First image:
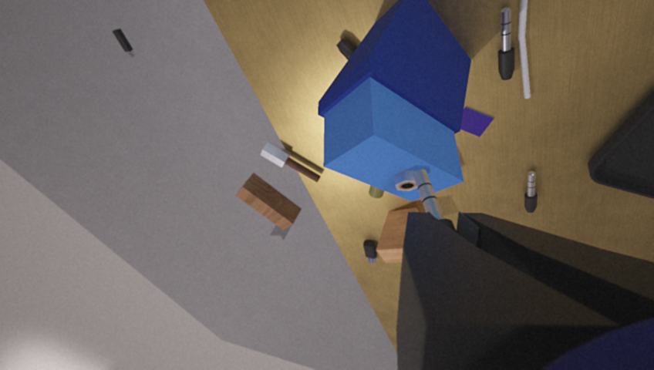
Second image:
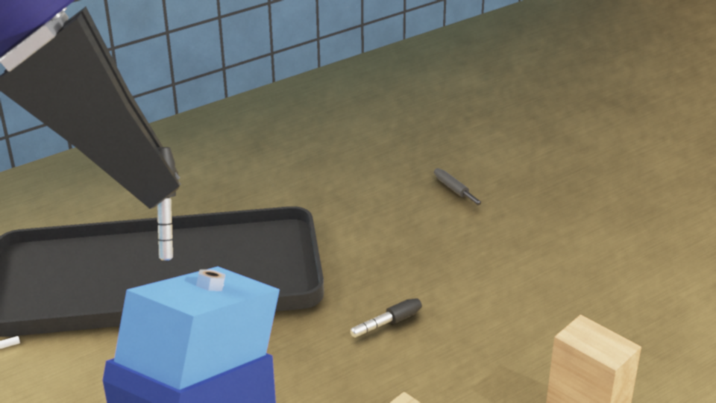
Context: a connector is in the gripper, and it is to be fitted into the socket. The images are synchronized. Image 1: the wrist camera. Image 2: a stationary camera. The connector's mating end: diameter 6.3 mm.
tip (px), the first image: (419, 172)
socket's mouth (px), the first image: (407, 185)
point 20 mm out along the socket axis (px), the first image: (411, 220)
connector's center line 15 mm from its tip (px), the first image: (428, 197)
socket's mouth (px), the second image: (212, 274)
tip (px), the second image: (166, 259)
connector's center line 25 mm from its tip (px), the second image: (164, 206)
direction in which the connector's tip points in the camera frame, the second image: [0.01, 0.99, 0.13]
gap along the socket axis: 4 mm
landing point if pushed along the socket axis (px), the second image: (164, 267)
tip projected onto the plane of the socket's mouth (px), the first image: (418, 165)

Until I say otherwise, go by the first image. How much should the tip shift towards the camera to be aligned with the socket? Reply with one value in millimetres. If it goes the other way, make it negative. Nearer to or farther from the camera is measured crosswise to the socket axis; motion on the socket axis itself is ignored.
-22

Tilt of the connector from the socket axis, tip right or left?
left

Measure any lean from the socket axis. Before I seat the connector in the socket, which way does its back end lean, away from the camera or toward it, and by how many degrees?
Toward the camera, by 9 degrees.

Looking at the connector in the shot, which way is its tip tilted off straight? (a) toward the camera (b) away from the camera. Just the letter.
b

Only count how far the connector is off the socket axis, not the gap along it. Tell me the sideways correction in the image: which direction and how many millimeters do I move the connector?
Left, 6 mm

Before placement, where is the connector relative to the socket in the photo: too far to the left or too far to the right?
It's too far to the right.

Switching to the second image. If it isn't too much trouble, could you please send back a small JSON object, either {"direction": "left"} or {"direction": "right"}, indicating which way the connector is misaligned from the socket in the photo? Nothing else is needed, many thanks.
{"direction": "left"}

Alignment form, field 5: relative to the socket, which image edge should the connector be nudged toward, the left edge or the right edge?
Right edge

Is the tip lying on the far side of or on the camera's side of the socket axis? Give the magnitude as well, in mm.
2 mm to the camera's side

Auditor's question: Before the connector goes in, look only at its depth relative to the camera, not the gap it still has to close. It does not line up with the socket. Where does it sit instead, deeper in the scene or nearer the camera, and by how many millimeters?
Nearer the camera, 2 mm
